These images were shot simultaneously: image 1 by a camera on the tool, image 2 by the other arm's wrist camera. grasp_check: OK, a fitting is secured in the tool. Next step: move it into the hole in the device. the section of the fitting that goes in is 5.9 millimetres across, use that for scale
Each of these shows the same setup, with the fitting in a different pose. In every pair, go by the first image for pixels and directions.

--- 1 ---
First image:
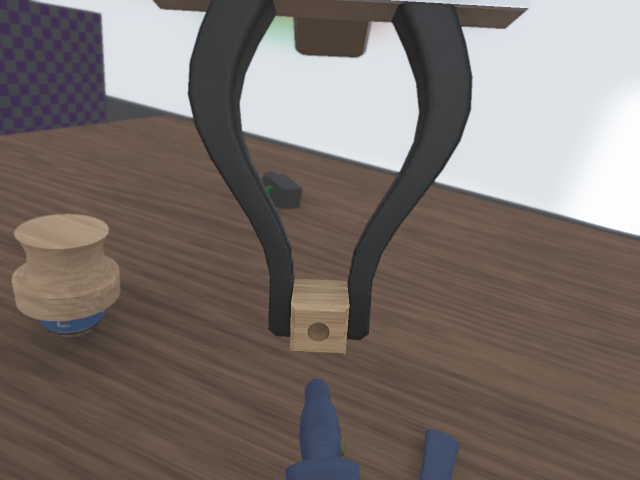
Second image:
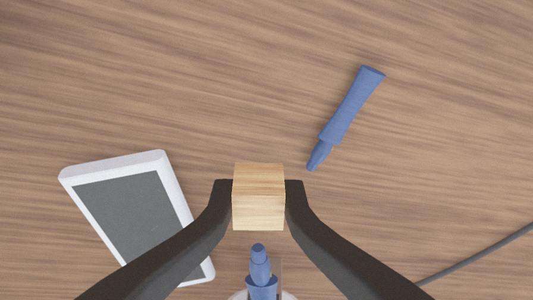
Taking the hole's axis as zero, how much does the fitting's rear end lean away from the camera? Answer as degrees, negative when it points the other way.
+3.0

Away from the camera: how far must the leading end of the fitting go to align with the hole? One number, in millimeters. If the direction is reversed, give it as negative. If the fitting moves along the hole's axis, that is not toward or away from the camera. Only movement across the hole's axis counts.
-1.8

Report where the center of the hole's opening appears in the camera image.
(318, 332)

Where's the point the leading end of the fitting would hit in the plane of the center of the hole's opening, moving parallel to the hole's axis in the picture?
(318, 337)

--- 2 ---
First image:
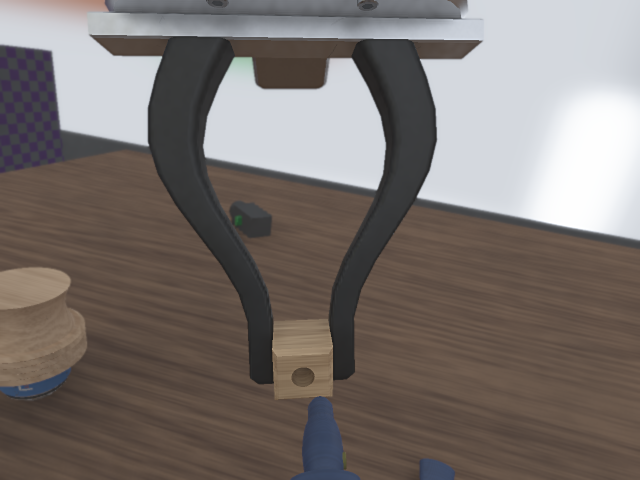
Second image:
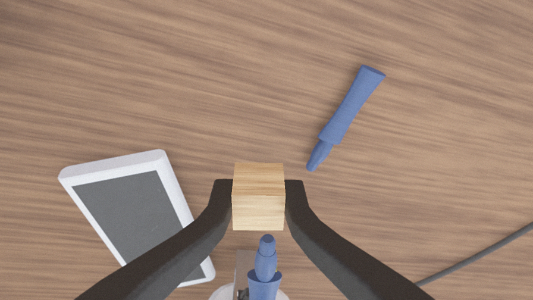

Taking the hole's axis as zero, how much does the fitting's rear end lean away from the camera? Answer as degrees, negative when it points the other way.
+0.2

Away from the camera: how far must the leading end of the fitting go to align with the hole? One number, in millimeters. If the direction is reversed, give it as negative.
+0.5

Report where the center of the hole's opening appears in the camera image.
(303, 377)

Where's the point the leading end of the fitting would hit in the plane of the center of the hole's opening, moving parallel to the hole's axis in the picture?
(316, 374)

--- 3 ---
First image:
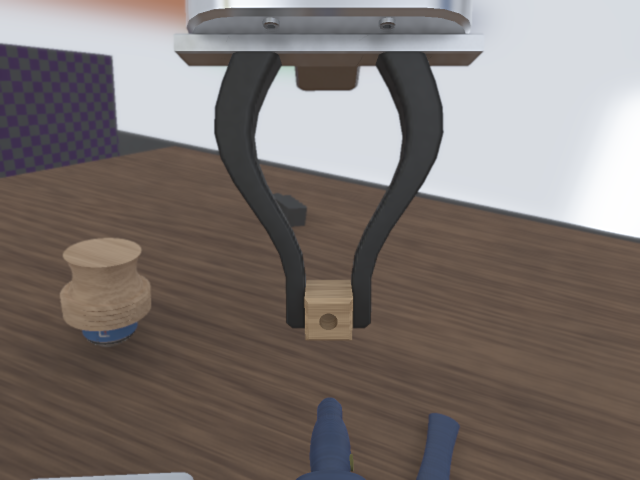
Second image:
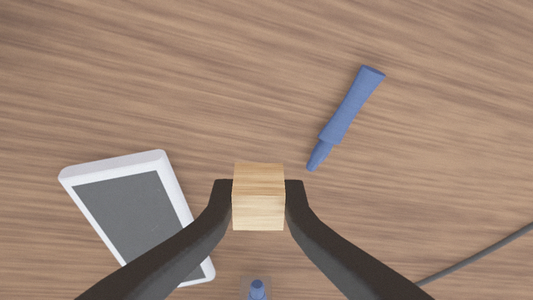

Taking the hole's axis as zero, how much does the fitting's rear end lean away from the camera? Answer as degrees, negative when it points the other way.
0.0

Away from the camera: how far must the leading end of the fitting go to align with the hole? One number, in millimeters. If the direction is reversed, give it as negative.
0.0

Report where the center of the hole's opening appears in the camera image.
(328, 321)

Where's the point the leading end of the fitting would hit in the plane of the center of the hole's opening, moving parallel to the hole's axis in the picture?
(328, 321)
